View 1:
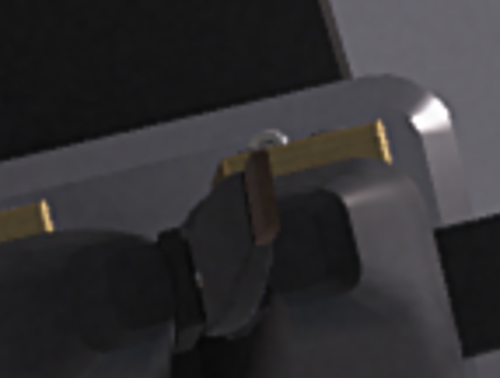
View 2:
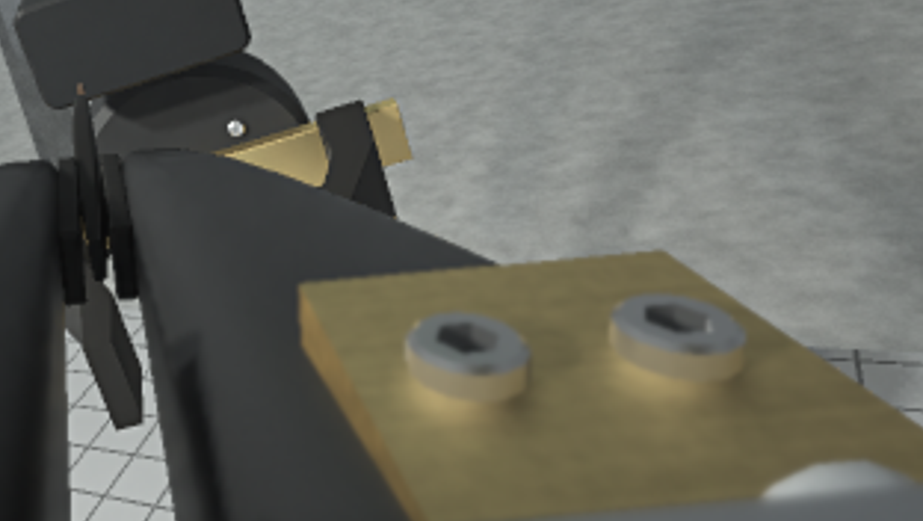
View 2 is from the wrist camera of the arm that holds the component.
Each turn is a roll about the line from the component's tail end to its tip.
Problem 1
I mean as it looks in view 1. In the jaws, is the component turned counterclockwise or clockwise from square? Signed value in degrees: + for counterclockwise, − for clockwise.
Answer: -5

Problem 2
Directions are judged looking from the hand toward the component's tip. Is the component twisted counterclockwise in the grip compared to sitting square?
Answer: Yes

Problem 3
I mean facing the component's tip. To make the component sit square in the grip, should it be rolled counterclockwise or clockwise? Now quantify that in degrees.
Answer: Counterclockwise, 5°

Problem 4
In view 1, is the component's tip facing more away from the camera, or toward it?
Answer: Toward
